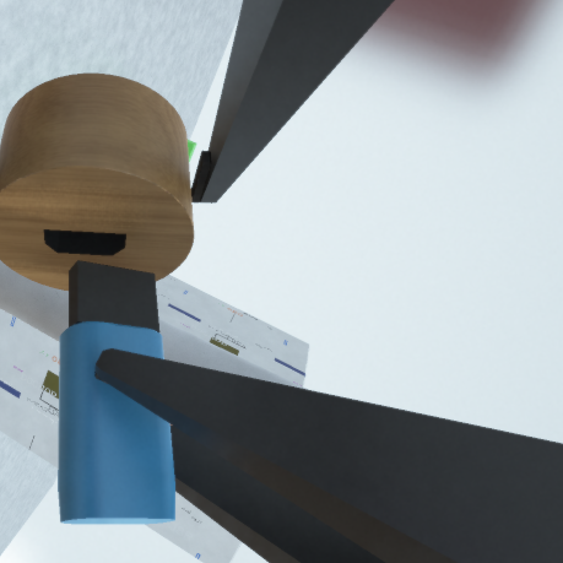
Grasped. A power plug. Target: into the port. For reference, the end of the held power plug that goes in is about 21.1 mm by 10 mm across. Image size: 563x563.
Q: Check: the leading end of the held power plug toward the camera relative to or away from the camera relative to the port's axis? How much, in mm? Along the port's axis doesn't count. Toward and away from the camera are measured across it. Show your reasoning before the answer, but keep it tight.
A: Tip at [108, 274], port at [84, 243]
Gap along the axis ≈ 8.7 mm
Pushed straight in, it lands at [110, 246]
Its miss has a component of 1.7 px away from the camera
Scale that way ≈ 2.22 px/mm
Offset = 1.7 / 2.22 = 0.8 mm
=> away, 0.8 mm

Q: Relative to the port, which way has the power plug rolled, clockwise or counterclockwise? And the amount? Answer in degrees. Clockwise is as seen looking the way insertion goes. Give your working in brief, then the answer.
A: Across its tip, its midline runs from [70, 268] to [145, 280]
Matched to the port, that would run from [67, 275] to [150, 274]
So it's rolled about 22° clockwise
=> clockwise, 22°

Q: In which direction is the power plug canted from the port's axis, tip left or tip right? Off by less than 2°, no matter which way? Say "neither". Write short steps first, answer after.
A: Tip at [108, 274]
50 mm back along its center line: [117, 494]
If it were straight, that would be at [99, 488]
The difference has a component of 19.1 px right
At about 4.94 px/mm, that's 19.1 / 4.94 = 3.9 mm
Its rear end leans asin(3.9 / 50) = 4° that way, so its tip points left
=> left

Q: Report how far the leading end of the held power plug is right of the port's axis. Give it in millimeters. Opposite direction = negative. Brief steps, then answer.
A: Tip at [108, 274], port at [84, 243]
Gap along the axis ≈ 8.7 mm
Pushed straight in, it lands at [110, 246]
Its miss has a component of 25.3 px right
Scale that way ≈ 3.79 px/mm
Offset = 25.3 / 3.79 = 6.7 mm
=> 6.7

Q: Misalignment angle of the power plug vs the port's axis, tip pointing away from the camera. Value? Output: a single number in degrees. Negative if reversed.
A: -7

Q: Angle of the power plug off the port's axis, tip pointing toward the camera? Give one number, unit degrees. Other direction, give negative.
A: 7

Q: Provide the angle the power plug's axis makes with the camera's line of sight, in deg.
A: 64°

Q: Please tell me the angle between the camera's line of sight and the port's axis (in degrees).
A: 54°

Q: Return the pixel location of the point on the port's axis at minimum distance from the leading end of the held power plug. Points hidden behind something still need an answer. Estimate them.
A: [82, 271]
